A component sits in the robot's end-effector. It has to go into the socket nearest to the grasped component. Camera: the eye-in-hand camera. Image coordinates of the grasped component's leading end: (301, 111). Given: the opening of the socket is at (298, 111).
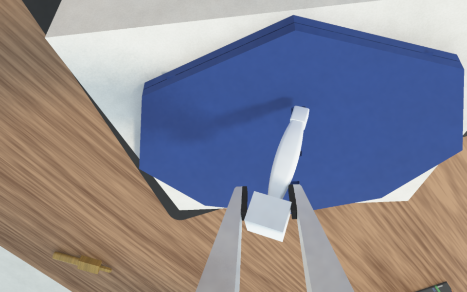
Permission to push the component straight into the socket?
No. Swing the component's back end 20 degrees right, pivoting on its leading end. Shift the component 2 mm left and 12 mm farther from the camera. Then push it straight in.
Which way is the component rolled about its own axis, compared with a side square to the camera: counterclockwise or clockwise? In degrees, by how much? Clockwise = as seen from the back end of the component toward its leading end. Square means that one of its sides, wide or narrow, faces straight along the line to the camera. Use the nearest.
Hard to tell from this view: somewhere between 2 degrees clockwise and 27 degrees counterclockwise. I'd look again from closer, or from another side.
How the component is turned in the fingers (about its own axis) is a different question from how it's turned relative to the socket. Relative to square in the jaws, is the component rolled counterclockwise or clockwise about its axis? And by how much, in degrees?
Hard to tell from this view: probably between 11 degrees clockwise and 17 degrees counterclockwise. I'd look again from closer, or from another side.
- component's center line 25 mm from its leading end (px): (288, 153)
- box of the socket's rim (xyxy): [291, 106, 305, 115]
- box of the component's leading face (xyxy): [293, 105, 309, 116]
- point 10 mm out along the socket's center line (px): (300, 126)
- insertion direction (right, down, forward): [0.01, -0.85, 0.52]
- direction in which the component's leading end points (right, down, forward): [0.34, -0.84, 0.42]
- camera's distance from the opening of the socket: 18.2 cm
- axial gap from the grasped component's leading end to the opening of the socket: 9 mm
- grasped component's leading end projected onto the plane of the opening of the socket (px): (299, 96)
